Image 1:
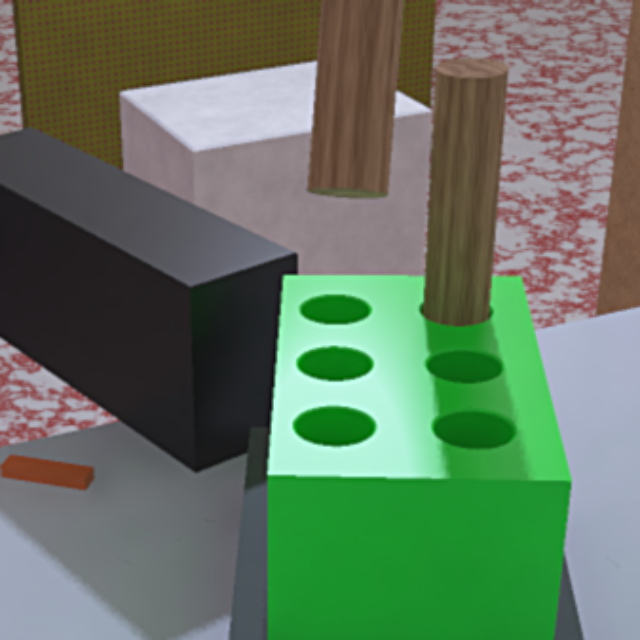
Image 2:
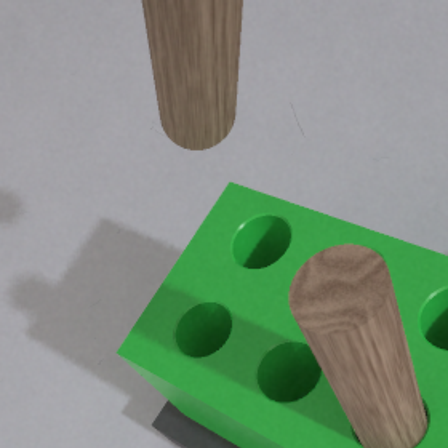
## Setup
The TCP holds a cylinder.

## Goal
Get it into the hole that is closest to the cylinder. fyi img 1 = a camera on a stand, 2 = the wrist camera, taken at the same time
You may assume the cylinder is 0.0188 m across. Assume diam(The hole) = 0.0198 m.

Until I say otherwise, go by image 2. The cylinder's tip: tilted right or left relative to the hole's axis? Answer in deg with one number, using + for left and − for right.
12

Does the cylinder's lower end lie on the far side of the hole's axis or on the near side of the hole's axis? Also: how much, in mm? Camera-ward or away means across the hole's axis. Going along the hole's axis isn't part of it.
Near side, 5 mm

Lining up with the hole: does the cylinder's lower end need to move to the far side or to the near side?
Far side

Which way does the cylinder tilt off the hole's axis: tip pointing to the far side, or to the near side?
Far side

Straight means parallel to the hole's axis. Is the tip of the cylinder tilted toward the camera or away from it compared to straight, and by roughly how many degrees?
Away from the camera, 25°

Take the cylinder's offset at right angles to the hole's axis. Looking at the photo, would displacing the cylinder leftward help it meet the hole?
Yes

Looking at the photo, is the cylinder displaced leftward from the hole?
No
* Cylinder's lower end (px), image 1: (347, 193)
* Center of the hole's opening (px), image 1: (334, 425)
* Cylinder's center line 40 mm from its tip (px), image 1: (361, 19)
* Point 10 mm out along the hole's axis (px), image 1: (335, 390)
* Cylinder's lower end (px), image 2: (197, 112)
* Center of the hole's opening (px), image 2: (260, 240)
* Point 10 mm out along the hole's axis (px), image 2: (251, 222)
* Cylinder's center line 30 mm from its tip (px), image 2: (194, 36)
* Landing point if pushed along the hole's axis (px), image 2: (268, 249)
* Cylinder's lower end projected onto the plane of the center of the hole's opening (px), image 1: (341, 417)
